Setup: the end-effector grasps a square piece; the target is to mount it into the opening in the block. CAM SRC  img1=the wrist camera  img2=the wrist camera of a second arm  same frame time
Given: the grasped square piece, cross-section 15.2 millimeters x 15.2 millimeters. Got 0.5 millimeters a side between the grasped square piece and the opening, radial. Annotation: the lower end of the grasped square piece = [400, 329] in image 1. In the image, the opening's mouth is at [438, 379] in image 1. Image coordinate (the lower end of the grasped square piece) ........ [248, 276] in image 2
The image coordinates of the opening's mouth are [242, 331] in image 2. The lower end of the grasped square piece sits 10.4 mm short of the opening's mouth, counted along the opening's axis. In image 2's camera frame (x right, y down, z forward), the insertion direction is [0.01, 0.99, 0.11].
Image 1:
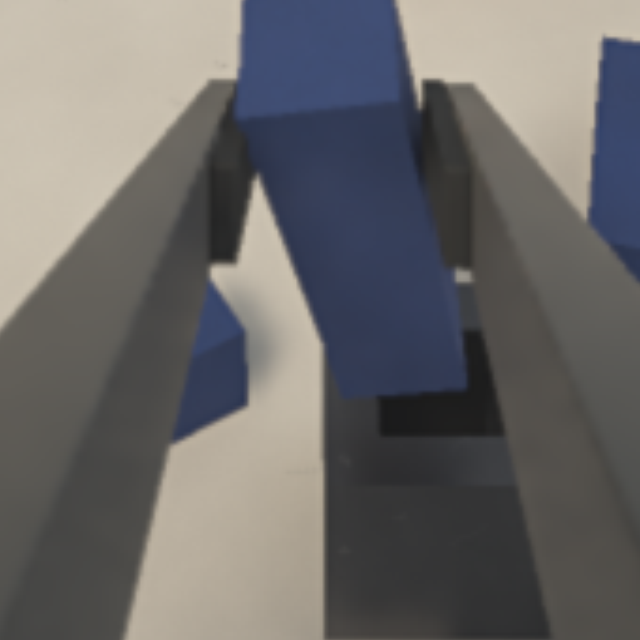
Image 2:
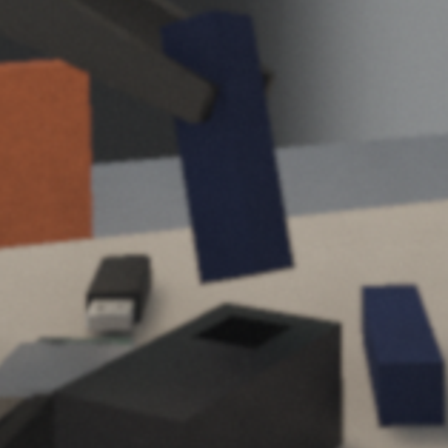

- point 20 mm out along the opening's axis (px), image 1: [443, 259]
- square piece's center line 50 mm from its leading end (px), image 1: [330, 90]
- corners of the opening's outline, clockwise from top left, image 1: [373, 328], [492, 328], [510, 436], [379, 436]
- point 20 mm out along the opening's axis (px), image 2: [240, 240]
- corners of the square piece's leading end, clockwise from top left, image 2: [199, 285], [256, 274], [295, 268], [240, 278]
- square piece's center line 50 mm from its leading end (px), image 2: [211, 54]
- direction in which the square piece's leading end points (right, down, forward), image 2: [0.18, 0.96, -0.20]
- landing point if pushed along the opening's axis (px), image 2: [249, 322]
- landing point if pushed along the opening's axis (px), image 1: [398, 391]
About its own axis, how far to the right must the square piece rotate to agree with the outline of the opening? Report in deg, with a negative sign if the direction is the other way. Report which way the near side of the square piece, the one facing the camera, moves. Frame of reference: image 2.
1
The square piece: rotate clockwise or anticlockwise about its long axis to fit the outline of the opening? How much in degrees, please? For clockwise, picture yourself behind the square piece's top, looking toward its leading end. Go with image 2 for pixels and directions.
anticlockwise, 1 deg
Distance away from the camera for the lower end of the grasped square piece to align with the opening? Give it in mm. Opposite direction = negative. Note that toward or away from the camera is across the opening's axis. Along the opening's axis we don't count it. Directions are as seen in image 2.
-5.4
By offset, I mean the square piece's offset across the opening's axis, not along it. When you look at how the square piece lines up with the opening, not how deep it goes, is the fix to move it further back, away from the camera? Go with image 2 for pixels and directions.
No
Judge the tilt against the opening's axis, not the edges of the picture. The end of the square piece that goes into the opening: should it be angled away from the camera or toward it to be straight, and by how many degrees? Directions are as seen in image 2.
Away from the camera, 18°
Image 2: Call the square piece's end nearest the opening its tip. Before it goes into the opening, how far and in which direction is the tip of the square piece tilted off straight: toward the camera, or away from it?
18° toward the camera
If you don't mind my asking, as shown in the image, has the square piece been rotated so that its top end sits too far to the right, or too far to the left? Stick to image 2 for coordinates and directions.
Its top end sits 8° too far to the left.
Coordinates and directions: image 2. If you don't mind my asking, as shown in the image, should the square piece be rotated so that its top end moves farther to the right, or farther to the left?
Its top end should move 8° farther to the right.
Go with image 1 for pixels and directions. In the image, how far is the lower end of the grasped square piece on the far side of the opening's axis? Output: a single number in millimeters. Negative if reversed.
-2.3
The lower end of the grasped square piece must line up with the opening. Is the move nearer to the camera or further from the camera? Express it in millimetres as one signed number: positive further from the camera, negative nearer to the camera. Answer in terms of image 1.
2.3
